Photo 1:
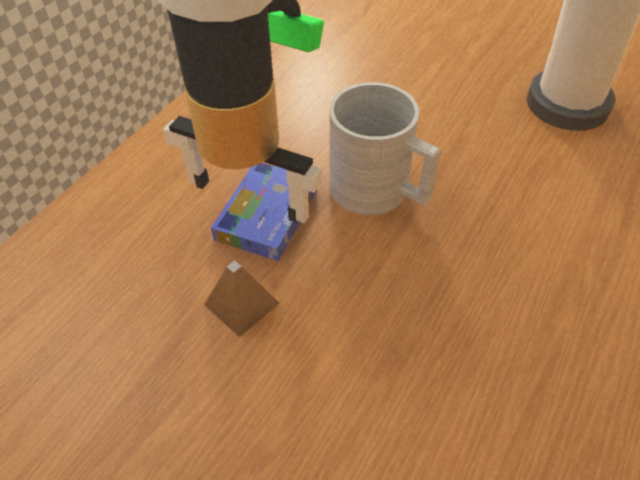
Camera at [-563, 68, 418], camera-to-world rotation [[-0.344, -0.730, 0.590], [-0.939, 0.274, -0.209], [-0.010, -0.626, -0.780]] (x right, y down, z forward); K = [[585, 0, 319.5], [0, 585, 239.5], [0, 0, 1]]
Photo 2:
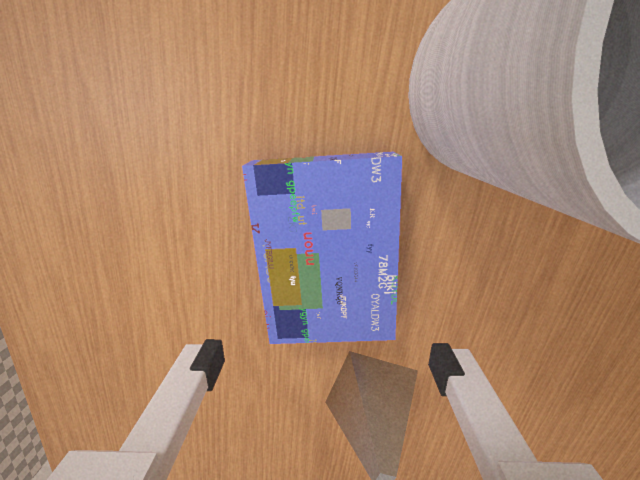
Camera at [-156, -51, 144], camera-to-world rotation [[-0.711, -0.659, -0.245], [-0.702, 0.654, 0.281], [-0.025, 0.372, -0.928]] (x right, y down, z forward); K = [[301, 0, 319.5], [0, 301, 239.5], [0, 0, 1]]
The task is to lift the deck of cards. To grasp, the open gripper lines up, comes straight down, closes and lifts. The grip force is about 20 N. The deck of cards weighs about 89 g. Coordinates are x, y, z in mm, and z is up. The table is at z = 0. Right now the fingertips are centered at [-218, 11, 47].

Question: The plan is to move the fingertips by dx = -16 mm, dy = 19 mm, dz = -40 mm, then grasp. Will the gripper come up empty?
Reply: Yes

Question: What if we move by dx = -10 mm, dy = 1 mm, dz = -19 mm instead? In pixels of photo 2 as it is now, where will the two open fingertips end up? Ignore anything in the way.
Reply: [251, 335] and [427, 338]

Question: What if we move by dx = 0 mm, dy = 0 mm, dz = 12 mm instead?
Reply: [213, 373] and [439, 378]
